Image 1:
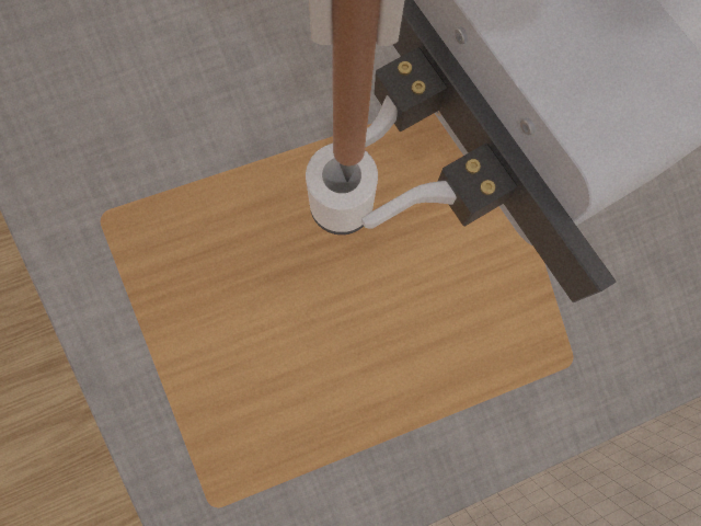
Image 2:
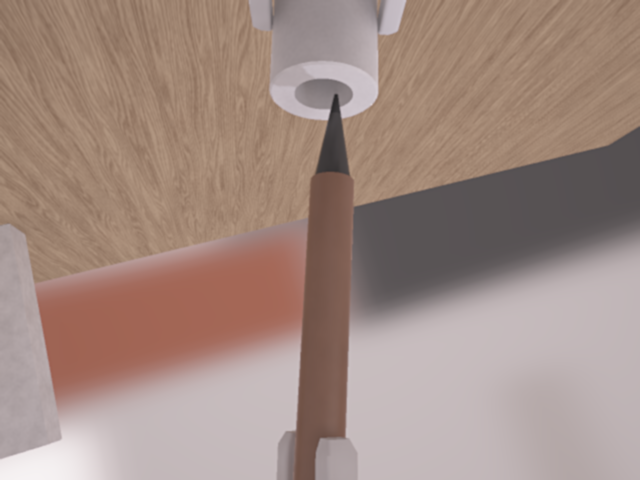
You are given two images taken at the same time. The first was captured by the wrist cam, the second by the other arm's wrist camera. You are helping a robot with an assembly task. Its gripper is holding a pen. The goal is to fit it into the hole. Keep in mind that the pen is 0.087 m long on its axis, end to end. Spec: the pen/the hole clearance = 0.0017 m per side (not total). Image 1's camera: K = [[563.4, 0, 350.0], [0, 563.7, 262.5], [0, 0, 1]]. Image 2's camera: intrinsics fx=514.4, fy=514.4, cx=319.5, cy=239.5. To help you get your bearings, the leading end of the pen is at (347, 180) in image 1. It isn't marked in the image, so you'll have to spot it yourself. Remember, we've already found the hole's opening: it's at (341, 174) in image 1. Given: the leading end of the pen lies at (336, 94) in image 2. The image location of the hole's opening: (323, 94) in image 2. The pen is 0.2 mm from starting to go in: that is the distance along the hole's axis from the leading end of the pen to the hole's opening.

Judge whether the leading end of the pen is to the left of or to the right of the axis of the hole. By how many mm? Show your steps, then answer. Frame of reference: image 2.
Leading end at (336, 94), hole at (323, 94)
Gap along the axis ≈ 0.2 mm
Pushed straight in, it lands at (336, 94)
Its miss has a component of 12.4 px to the right
Scale that way ≈ 5.16 px/mm
Offset = 12.4 / 5.16 = 2.4 mm
=> Right, 2.4 mm
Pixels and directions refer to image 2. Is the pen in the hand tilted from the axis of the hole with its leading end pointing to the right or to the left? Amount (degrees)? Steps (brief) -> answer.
Leading end at (336, 94)
50 mm back along its center line: (324, 359)
If it were straight, that would be at (332, 360)
The difference has a component of 8.3 px to the left
At about 5.97 px/mm, that's 8.3 / 5.97 = 1.4 mm
Its tail end leans asin(1.4 / 50) = 2° that way, so its leading end points to the right
=> Right, 2°
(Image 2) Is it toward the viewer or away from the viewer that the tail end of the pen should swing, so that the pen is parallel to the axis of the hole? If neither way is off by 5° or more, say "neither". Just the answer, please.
neither
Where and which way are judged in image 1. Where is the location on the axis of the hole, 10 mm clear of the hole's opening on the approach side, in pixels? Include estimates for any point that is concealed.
(342, 160)
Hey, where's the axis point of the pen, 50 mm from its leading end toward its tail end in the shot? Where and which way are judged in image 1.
(352, 78)
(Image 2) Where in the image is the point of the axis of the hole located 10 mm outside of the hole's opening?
(322, 142)
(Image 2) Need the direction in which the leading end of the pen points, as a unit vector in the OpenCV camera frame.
[0.05, -0.96, 0.28]
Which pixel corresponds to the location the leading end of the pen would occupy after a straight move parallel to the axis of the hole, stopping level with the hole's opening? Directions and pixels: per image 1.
(347, 180)
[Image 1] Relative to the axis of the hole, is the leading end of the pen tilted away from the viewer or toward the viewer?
Toward
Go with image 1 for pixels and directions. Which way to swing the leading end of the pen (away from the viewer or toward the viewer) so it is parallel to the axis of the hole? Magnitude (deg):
Away, 2°
